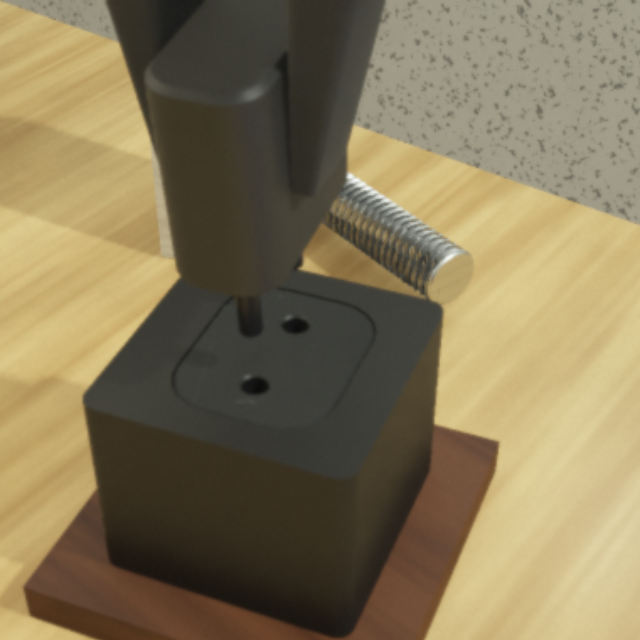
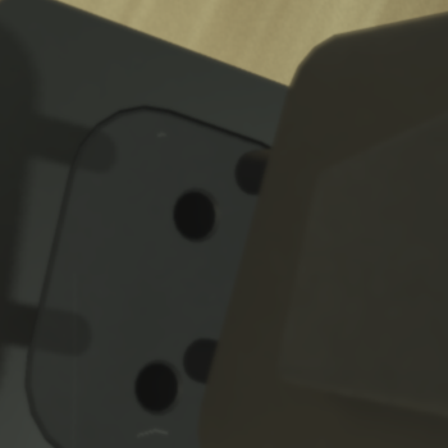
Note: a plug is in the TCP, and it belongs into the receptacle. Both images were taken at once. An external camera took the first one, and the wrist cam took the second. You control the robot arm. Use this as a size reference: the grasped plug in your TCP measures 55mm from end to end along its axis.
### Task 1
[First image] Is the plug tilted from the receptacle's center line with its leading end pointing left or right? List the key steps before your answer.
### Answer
Leading end at [272, 297]
50 mm back along its center line: [249, 53]
If it were straight, that would be at [265, 38]
The difference has a component of 16.2 px left
At about 6.48 px/mm, that's 16.2 / 6.48 = 2.5 mm
Its rear end leans asin(2.5 / 50) = 3° that way, so its leading end points right
Final answer: Right

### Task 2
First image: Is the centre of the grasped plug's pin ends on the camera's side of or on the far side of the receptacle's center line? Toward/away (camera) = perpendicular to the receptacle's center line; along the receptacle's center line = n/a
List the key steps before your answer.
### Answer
The first image: leading end at [272, 297], receptacle at [276, 353]
The second image: leading end at [225, 266], receptacle at [178, 300]
Let g be the gap along the axis, d the offset away from the first image's camera, and s the offset to the right in the first image
s ≈ -0.4 mm
In the first image it looks 10.3 mm out along the axis: 0.77 g + 0.63 d = 10.3
In the second image it looks -3.3 mm across the axis (down is positive): -0.99 d - 0.15 s = -3.3
Solving: g = 10.6 mm, d = 3.4 mm
Final answer: Far side

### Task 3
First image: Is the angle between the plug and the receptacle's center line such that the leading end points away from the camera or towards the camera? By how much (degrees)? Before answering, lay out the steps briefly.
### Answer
If it were straight, the plug would be seen about 53° from end-on
It's seen about 48° from end-on
Its rear end leans 53 - 48 = 5° towards the camera, so its leading end points away from the camera
Final answer: Away, 5 degrees

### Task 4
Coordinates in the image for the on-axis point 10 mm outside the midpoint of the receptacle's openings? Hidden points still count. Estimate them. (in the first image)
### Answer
[274, 310]

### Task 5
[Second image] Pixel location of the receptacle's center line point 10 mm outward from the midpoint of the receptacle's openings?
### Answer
[231, 299]

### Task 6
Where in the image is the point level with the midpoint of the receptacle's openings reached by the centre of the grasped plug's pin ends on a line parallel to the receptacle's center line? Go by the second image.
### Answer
[170, 270]

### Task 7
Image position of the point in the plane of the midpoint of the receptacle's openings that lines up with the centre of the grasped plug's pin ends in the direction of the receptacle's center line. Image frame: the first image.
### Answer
[273, 342]

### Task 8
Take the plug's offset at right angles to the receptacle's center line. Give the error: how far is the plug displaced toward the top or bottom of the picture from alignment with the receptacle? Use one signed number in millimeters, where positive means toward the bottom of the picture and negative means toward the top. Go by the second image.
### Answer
-3.3 mm

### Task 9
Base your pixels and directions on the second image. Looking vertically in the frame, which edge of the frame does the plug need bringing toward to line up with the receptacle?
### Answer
The bottom edge
